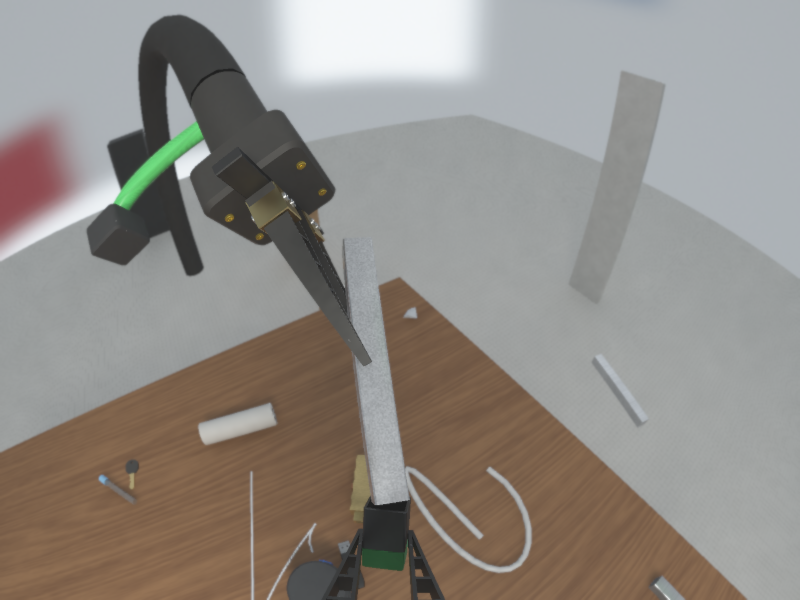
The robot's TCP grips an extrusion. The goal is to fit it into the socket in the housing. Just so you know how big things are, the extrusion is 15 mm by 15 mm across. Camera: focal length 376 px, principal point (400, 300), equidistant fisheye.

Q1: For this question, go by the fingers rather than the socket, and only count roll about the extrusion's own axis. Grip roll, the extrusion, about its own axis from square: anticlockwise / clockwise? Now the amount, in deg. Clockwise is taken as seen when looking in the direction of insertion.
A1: Anticlockwise, 19°

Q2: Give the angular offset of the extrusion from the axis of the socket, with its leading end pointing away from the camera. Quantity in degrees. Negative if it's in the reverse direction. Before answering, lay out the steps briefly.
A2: If it were straight, the extrusion would be seen about 66° from end-on
It's seen about 82° from end-on
Its tail end leans 82 - 66 = 16° further from the camera, so its leading end points nearer to the camera
=> -16

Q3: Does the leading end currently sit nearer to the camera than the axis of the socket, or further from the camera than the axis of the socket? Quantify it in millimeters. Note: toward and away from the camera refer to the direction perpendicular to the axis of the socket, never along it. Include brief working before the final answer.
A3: Leading end at (390, 500), socket at (388, 502)
Gap along the axis ≈ 3.3 mm
Pushed straight in, it lands at (389, 507)
Its miss has a component of 5.2 px nearer to the camera
Scale that way ≈ 0.89 px/mm
Offset = 5.2 / 0.89 = 5.8 mm
=> Nearer, 5.8 mm

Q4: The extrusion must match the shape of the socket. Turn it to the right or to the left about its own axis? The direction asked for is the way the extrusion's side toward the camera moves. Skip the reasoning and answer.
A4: Left

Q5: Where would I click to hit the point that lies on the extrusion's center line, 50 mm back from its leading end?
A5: (374, 391)

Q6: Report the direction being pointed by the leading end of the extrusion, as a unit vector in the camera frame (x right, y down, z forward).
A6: [0.15, 0.91, -0.38]

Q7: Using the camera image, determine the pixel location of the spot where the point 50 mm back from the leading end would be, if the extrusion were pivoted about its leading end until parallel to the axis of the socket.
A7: (395, 389)
